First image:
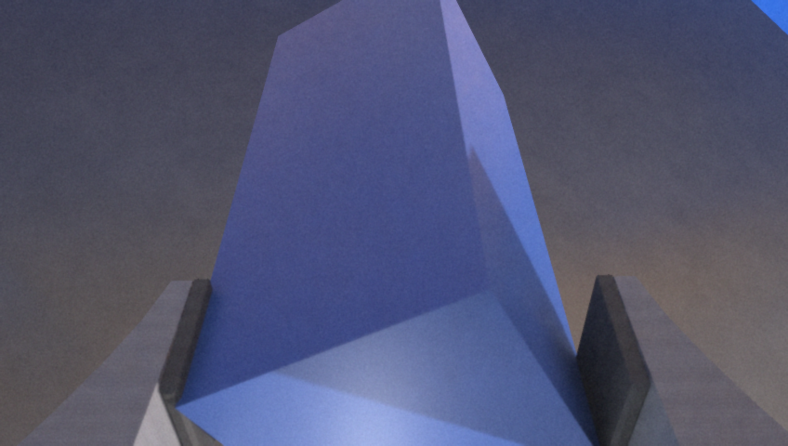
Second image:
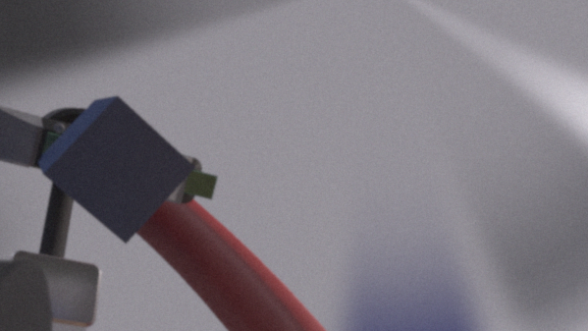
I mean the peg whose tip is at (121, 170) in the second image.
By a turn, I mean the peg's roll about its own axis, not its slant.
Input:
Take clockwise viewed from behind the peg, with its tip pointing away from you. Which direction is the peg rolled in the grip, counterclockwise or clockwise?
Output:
Counterclockwise

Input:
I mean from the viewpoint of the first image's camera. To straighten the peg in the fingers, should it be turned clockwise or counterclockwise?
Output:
Clockwise

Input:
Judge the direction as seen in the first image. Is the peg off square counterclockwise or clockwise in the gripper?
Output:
Counterclockwise

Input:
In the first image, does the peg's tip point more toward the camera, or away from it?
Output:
Away
